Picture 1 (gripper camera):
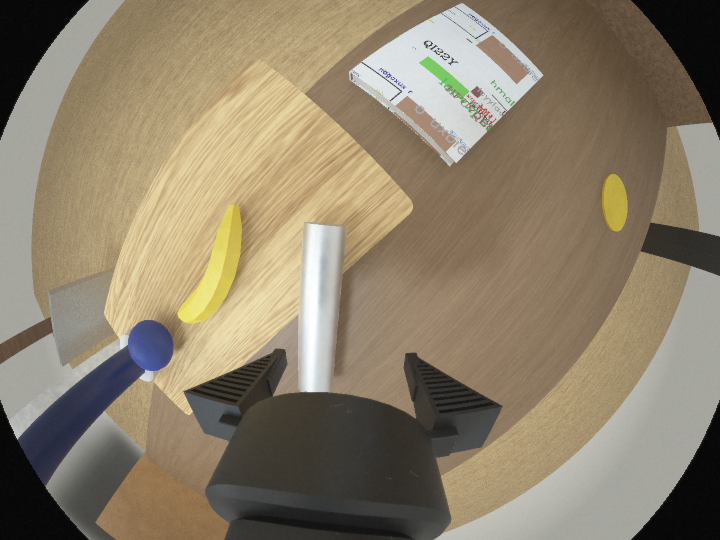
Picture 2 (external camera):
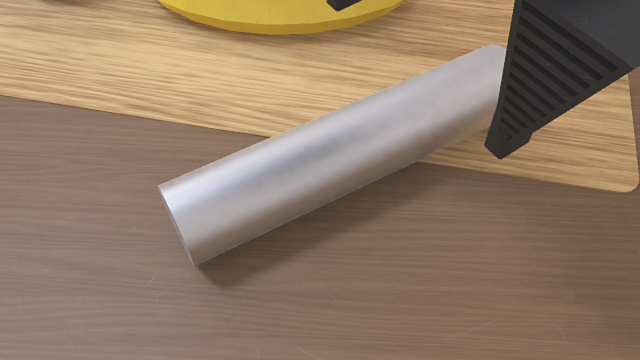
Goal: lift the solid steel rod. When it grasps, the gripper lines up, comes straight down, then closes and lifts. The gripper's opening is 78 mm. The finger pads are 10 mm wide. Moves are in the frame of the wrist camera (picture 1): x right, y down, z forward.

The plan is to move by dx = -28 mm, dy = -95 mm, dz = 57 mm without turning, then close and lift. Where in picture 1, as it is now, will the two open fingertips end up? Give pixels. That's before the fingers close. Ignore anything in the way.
(274, 229) and (360, 229)

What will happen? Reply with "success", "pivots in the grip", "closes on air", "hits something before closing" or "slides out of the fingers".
pivots in the grip

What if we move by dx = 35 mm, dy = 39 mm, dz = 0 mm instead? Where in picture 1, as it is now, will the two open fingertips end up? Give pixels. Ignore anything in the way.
(340, 409) and (447, 405)

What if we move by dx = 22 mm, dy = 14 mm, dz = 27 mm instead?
(325, 363) and (424, 363)

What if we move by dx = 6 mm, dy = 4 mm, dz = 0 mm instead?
(295, 362) and (413, 365)

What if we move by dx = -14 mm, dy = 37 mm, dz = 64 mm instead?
(294, 368) and (375, 372)

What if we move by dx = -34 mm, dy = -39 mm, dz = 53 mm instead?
(266, 291) and (354, 293)

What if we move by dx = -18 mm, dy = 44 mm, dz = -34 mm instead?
(252, 434) and (378, 447)

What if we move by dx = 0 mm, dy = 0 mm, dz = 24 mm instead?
(295, 346) and (398, 349)

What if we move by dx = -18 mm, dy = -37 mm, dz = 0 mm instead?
(258, 301) and (377, 305)
